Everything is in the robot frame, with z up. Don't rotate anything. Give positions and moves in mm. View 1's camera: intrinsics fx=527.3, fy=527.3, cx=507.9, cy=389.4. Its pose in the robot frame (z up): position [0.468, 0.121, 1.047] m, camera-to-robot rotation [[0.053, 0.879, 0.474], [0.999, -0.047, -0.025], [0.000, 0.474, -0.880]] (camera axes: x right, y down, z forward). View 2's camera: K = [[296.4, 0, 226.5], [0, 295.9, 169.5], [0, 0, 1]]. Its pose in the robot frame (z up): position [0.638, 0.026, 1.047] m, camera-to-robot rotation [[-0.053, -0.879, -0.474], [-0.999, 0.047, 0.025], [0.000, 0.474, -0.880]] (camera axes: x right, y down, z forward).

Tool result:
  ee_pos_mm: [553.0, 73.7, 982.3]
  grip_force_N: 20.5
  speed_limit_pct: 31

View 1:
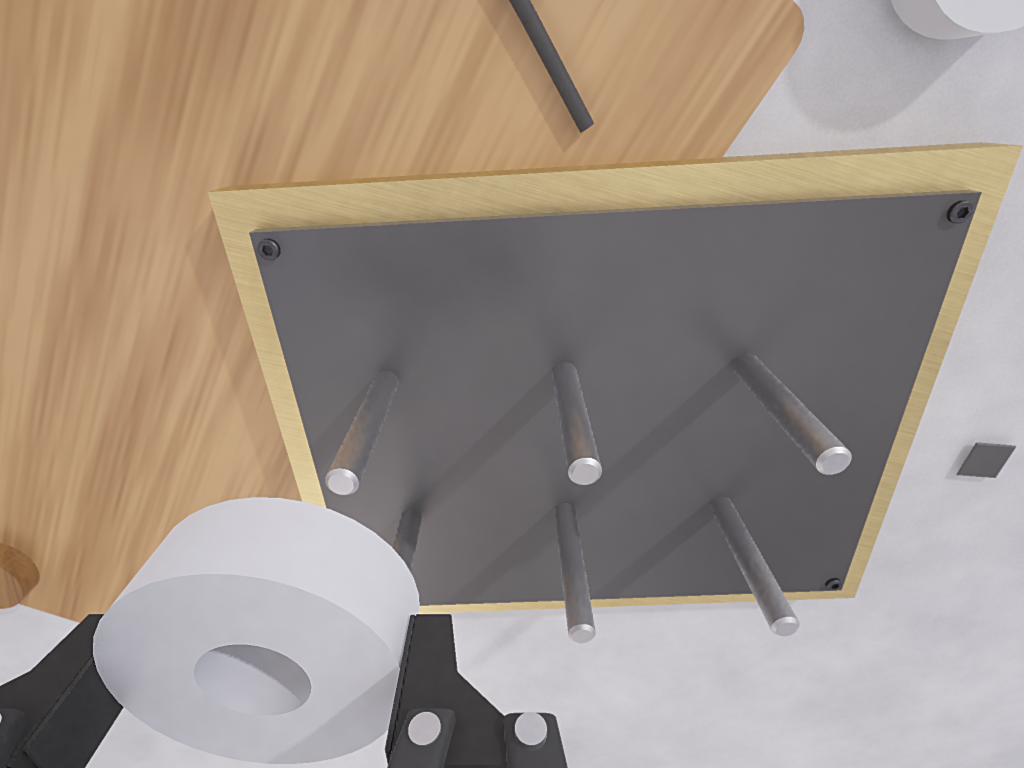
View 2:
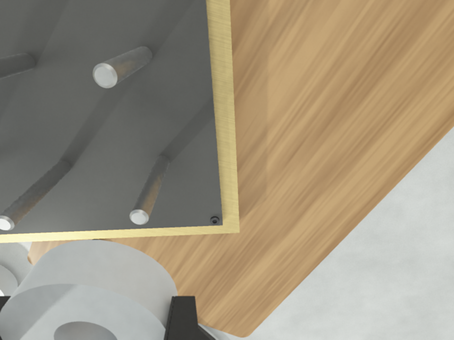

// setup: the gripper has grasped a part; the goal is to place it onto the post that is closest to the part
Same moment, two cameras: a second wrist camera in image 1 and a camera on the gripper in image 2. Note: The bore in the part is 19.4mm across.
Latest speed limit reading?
31%
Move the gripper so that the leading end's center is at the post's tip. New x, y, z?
[556.1, 72.0, 943.0]
